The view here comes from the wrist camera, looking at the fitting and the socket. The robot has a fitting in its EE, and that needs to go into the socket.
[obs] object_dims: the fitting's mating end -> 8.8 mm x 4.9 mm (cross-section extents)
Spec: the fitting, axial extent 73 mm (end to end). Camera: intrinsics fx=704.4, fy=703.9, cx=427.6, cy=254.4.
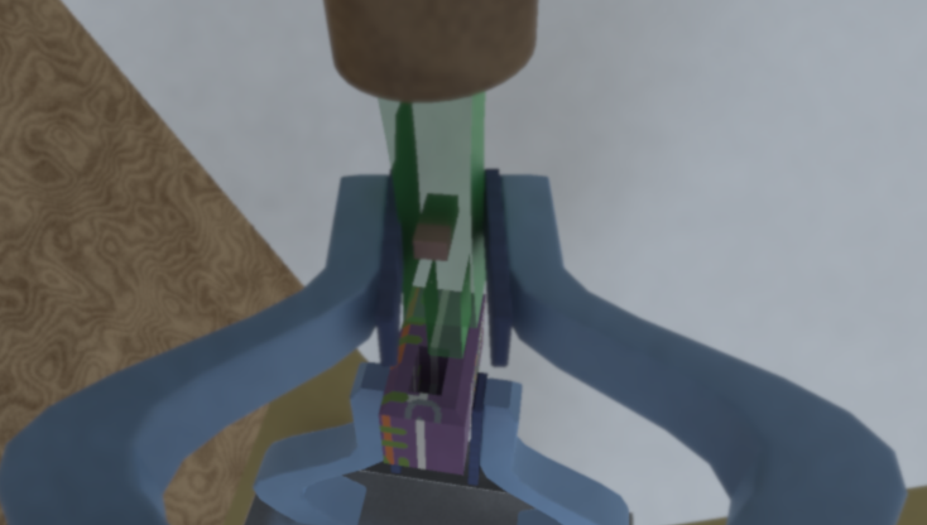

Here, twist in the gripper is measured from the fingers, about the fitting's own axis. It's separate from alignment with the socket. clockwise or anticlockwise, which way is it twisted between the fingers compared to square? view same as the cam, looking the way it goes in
clockwise
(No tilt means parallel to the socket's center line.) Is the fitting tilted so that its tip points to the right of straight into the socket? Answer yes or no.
yes
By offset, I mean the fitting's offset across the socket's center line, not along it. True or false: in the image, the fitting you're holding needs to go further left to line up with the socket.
True
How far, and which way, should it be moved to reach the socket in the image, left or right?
3.2 mm left
